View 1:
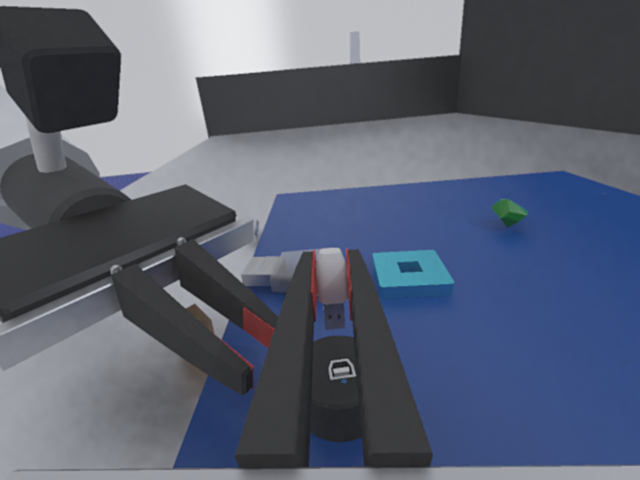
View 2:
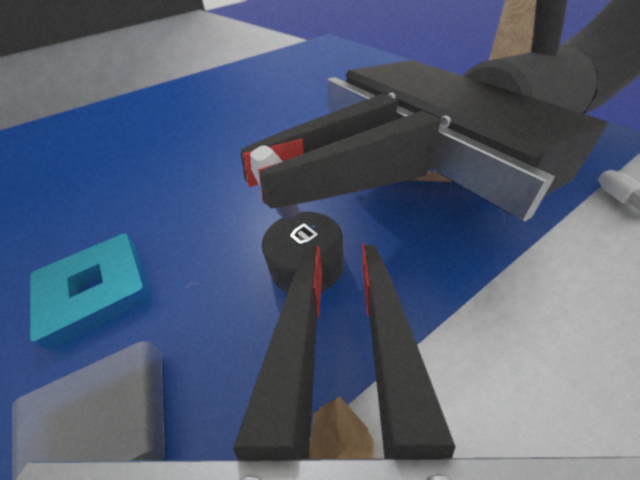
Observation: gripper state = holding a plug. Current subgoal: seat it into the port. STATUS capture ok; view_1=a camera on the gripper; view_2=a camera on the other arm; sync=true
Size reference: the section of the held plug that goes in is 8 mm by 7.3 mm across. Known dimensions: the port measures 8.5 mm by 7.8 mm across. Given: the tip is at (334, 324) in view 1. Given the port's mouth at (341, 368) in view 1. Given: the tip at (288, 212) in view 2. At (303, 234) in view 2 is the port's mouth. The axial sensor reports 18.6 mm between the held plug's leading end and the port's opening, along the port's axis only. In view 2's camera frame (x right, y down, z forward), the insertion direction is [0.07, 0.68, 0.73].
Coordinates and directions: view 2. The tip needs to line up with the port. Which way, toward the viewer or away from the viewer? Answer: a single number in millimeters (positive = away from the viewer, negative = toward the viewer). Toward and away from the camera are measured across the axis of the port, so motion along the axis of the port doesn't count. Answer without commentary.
3.6
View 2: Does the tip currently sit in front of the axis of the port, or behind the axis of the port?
in front
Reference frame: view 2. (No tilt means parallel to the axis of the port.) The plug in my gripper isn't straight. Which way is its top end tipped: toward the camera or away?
Toward the camera.
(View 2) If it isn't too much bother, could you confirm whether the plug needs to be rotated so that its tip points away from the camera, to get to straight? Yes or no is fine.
No
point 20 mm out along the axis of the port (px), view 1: (338, 331)
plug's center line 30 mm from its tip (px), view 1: (330, 255)
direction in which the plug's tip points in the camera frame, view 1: [0.07, 0.96, 0.27]
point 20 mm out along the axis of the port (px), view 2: (297, 202)
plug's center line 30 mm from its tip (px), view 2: (263, 157)
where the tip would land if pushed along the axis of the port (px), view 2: (294, 241)
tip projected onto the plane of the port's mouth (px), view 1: (337, 358)
